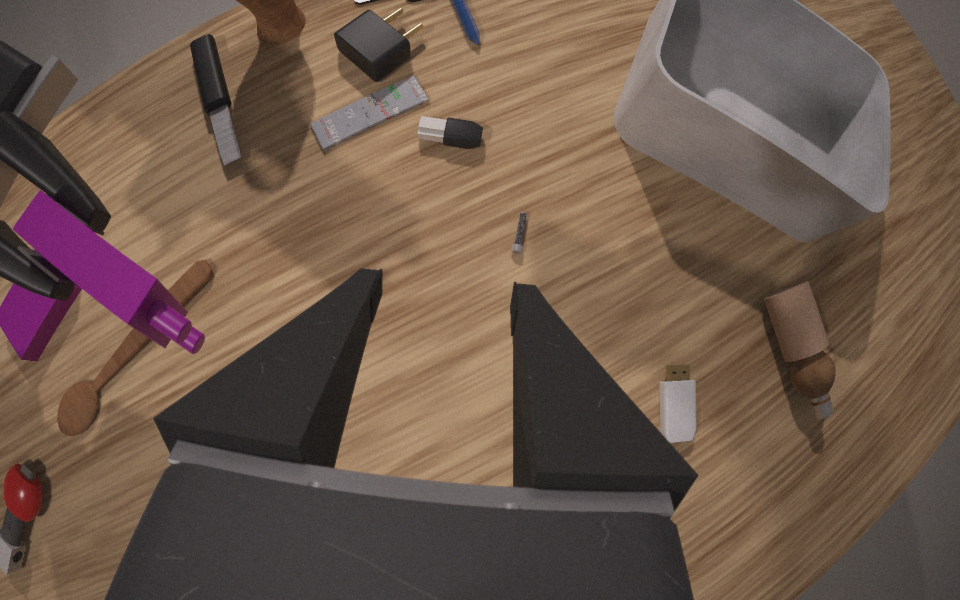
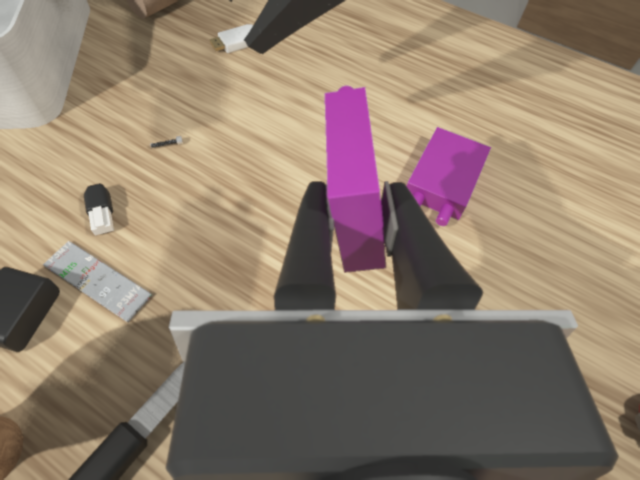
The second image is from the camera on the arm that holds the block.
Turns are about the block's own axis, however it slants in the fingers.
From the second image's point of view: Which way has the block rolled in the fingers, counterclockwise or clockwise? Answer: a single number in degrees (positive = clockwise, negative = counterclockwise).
-12
